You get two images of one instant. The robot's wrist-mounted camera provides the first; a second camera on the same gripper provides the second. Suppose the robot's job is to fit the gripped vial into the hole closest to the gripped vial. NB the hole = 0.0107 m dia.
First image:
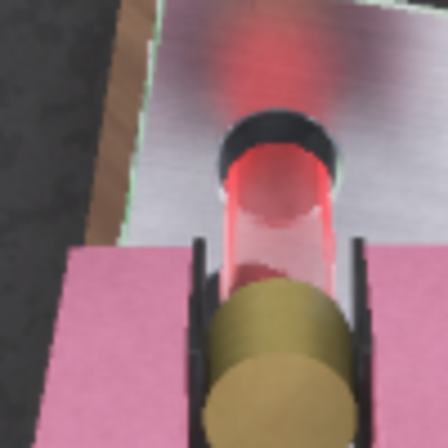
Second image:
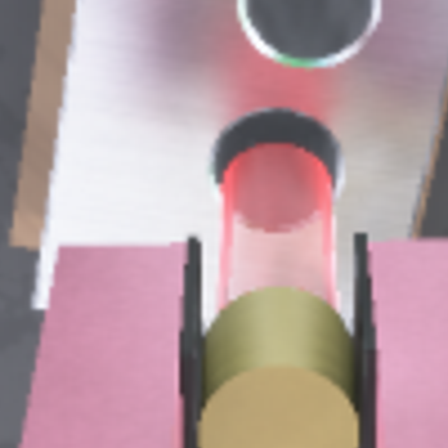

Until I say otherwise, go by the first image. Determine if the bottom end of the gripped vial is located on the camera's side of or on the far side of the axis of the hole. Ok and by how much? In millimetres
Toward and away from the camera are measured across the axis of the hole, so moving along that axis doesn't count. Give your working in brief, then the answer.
The first image: tip at (278, 185), hole at (277, 168)
The second image: tip at (276, 187), hole at (276, 171)
Let g be the gap along the axis, d the offset away from the first image's camera, and s the offset to the right in the first image
s ≈ 0.0 mm
In the first image it looks 1.5 mm out along the axis: 0.41 g + 0.91 d = 1.5
In the second image it looks 1.4 mm out along the axis: 0.41 g - 0.91 d = 1.4
Solving: g = 3.5 mm, d = 0.1 mm
=> 0.1 mm to the far side
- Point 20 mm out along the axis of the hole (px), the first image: (278, 270)
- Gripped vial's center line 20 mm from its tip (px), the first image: (279, 290)
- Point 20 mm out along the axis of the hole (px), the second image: (277, 278)
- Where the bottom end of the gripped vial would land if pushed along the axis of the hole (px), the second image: (276, 170)
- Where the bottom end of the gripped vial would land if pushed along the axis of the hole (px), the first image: (277, 169)
